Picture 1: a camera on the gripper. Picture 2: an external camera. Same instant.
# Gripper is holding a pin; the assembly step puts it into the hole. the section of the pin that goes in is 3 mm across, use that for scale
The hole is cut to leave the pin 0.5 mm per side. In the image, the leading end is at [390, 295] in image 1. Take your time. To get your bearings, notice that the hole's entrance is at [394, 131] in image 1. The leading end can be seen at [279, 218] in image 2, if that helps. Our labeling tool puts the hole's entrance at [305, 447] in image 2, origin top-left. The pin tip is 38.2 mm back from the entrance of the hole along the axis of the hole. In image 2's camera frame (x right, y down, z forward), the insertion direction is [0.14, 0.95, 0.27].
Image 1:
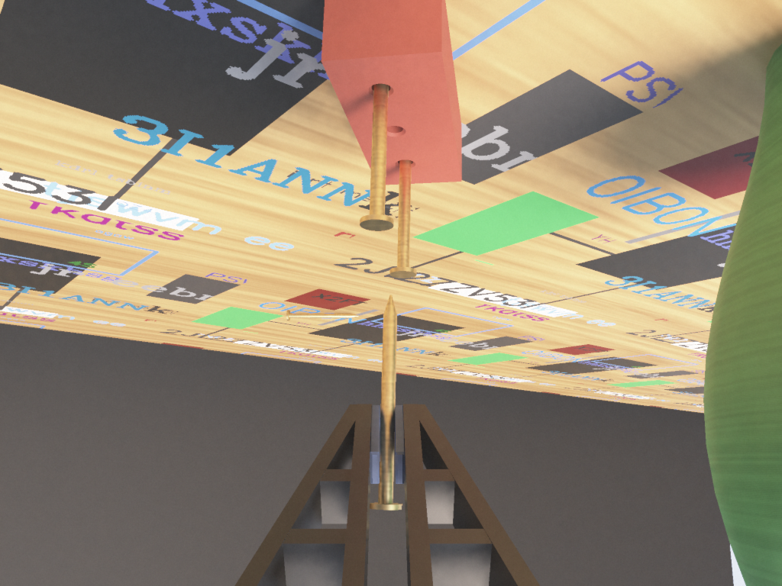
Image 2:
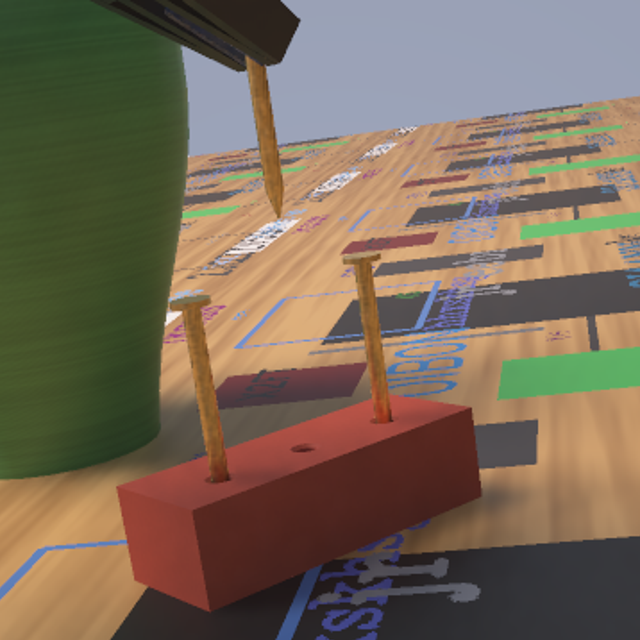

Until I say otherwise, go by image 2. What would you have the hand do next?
Move the pin 1.4 mm left and 0.8 mm closer to the camera. Then guide it straight in.
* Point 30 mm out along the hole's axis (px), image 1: [391, 256]
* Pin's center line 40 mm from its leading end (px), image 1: [385, 487]
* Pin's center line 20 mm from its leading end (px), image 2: [259, 90]
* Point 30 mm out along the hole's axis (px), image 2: [278, 270]
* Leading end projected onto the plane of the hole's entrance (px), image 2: [313, 445]
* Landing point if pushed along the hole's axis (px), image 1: [394, 134]
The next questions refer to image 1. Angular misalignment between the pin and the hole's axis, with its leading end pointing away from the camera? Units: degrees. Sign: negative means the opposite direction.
0.0
